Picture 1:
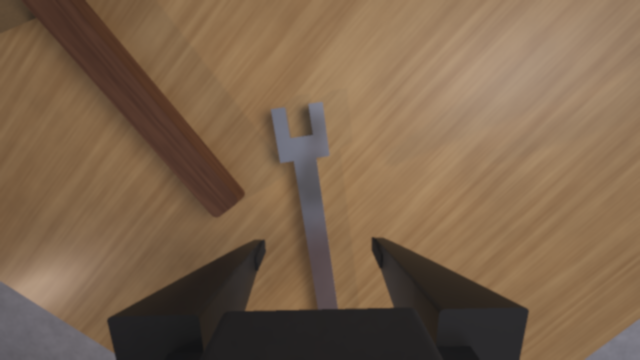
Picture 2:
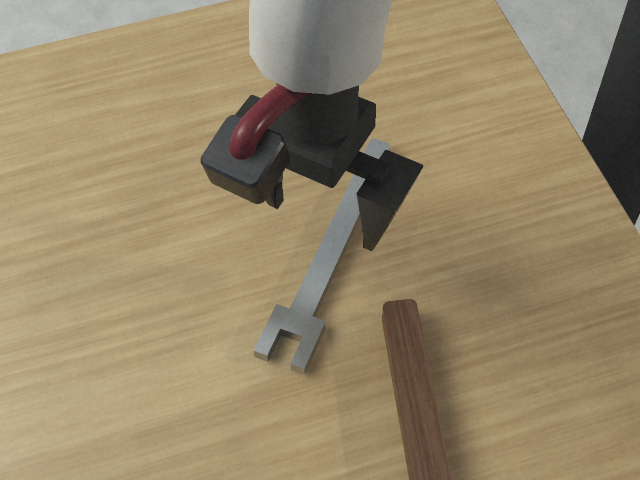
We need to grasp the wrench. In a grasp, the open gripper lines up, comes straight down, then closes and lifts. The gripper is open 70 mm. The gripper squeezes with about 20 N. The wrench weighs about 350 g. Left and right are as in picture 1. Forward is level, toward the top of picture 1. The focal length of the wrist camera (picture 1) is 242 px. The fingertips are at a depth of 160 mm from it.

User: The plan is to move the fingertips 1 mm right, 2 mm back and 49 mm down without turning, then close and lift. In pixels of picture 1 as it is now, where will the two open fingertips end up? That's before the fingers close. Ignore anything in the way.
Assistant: [278, 220] and [359, 219]

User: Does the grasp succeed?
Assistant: Yes.
